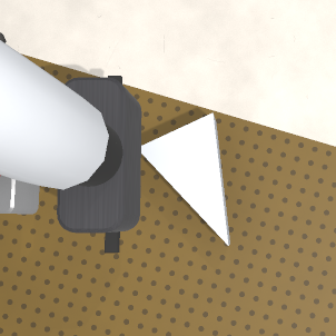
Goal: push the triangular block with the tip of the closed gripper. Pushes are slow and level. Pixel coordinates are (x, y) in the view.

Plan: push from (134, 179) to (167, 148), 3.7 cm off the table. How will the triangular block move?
It slides, and turns clockwise by about 30° (seen from above).
